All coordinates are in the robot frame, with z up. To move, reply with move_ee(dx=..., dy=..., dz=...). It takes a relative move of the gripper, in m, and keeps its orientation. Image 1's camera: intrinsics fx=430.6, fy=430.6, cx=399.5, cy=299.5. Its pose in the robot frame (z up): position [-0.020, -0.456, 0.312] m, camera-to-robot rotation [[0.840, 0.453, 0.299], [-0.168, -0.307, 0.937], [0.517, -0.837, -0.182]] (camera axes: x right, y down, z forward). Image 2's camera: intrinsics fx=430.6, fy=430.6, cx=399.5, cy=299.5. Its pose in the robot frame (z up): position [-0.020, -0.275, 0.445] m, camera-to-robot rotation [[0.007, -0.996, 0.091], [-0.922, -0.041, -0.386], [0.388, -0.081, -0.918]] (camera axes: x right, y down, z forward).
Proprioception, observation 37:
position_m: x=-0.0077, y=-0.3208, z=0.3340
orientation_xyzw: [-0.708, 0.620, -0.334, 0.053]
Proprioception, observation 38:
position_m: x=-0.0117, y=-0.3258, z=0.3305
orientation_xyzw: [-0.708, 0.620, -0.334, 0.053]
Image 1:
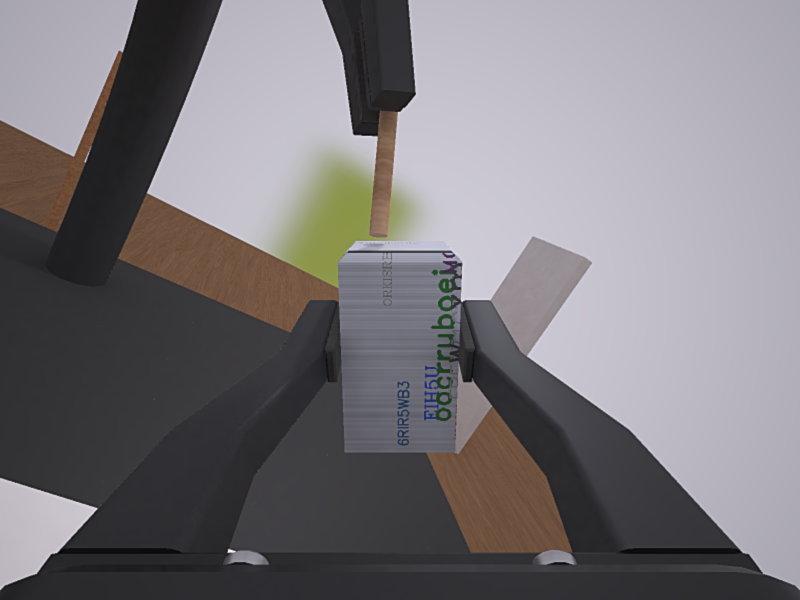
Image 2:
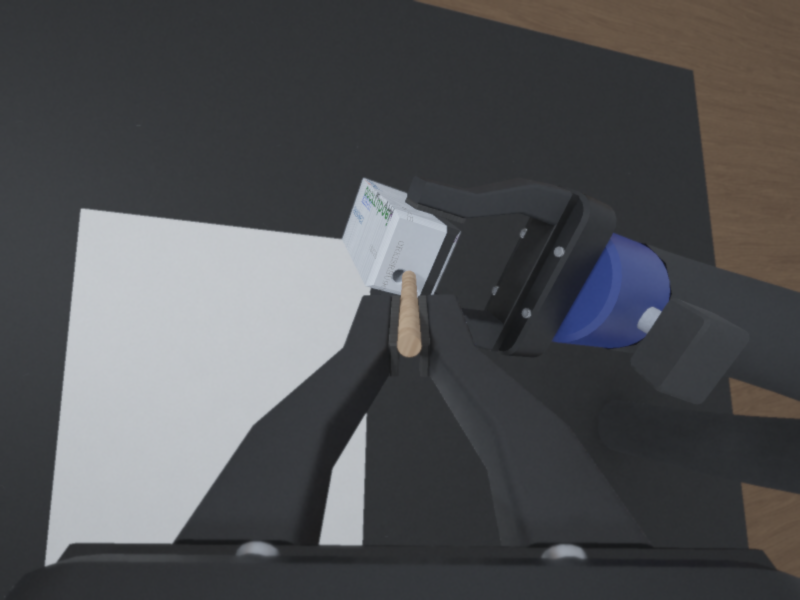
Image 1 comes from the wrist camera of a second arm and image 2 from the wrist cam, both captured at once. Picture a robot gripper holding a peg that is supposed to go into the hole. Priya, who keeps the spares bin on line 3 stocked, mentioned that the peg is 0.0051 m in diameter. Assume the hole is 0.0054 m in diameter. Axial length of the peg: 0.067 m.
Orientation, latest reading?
[-0.708, 0.620, -0.334, 0.053]

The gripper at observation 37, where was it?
x=-0.0077, y=-0.3208, z=0.3340

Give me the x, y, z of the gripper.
x=-0.0117, y=-0.3258, z=0.3305
